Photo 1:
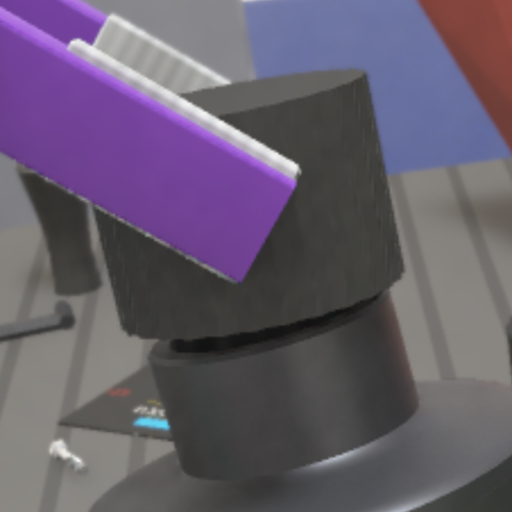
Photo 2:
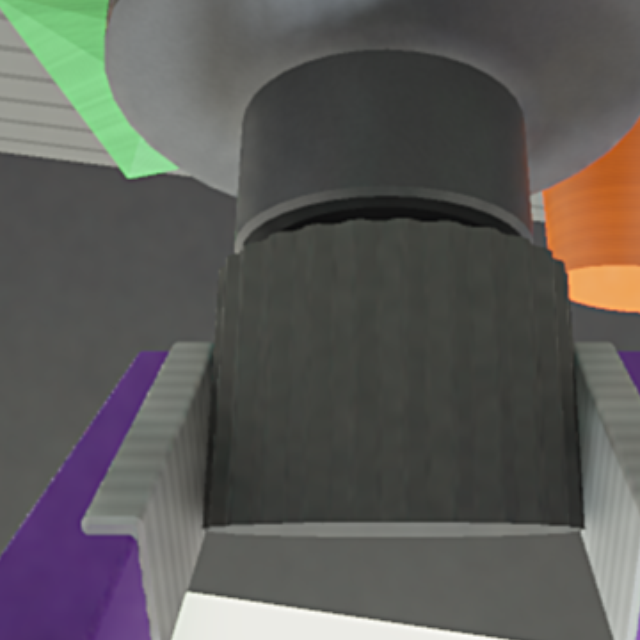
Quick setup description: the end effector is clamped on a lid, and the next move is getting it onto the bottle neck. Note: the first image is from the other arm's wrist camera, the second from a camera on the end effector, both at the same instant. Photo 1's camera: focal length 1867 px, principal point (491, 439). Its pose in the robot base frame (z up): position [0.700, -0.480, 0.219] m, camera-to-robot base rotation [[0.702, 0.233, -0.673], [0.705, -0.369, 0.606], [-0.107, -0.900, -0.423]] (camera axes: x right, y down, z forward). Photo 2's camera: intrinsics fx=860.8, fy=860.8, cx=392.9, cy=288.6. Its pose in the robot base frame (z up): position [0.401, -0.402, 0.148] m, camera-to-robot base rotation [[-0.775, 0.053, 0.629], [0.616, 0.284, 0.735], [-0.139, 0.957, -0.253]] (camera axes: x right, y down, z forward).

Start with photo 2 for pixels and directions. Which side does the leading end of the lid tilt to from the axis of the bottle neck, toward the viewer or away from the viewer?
Toward
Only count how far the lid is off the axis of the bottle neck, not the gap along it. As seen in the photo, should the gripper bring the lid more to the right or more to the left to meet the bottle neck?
It should bring it more to the left.
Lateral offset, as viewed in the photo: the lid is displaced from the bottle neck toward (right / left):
Right
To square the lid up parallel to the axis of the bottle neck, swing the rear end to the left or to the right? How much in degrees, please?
Right, 1°
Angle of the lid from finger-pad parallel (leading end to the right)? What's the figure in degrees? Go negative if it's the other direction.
0
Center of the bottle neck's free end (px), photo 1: (267, 318)
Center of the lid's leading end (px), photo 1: (263, 297)
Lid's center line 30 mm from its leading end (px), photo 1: (222, 107)
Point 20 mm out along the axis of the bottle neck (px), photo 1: (232, 194)
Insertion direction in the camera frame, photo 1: [0.24, 0.93, 0.29]
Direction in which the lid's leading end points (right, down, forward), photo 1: [0.17, 0.94, 0.30]
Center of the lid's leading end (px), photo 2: (393, 284)
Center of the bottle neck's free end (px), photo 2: (384, 262)
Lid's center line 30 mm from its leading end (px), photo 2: (393, 520)
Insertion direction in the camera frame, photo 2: [-0.01, -0.93, 0.37]
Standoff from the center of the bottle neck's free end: 3.1 mm
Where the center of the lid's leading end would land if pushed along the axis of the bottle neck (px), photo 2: (393, 262)
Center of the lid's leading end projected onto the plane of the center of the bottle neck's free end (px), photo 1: (269, 316)
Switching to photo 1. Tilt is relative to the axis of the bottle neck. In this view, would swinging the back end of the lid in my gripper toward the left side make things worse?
No
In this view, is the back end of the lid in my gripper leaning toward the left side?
No
